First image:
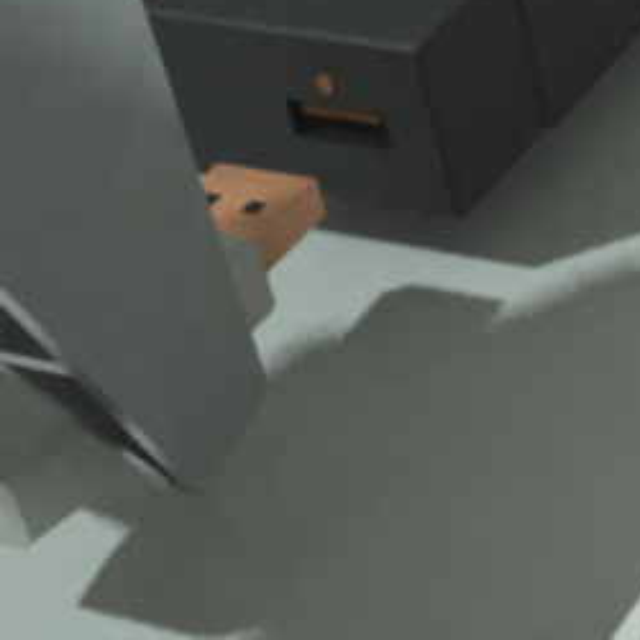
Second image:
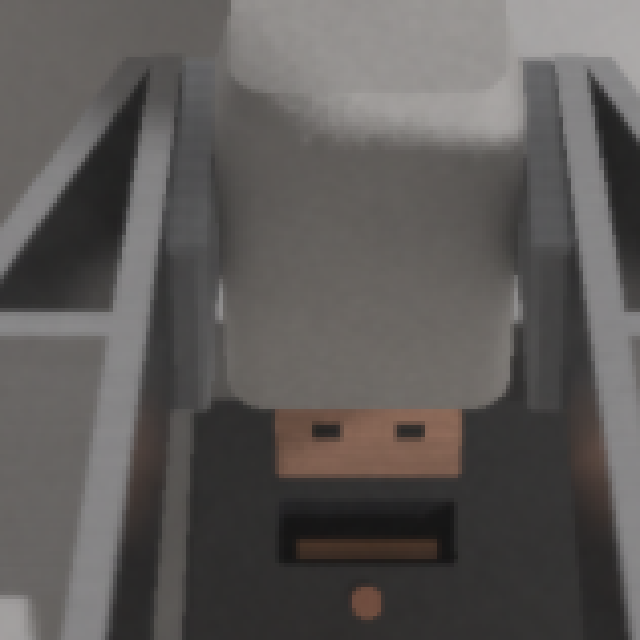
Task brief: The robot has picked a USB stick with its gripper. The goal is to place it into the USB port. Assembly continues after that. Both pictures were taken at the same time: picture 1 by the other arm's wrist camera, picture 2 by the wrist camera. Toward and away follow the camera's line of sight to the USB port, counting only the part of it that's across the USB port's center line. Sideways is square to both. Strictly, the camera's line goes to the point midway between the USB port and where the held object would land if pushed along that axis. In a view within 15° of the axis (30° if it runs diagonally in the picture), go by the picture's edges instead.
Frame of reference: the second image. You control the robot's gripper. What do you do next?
It's lined up and straight, so slide it straight in.
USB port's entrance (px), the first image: [338, 124]
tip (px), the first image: [272, 187]
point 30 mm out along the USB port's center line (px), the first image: [148, 307]
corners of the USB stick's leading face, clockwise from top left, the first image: [218, 161], [317, 177], [328, 214], [229, 197]
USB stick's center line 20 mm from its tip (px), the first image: [140, 315]
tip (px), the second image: [368, 446]
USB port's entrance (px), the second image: [366, 531]
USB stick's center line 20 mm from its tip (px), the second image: [368, 275]
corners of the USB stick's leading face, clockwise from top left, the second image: [278, 415], [458, 415], [459, 477], [277, 477]
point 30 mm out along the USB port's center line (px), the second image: [366, 286]
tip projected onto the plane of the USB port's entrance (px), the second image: [368, 530]
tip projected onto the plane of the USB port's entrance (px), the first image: [337, 125]
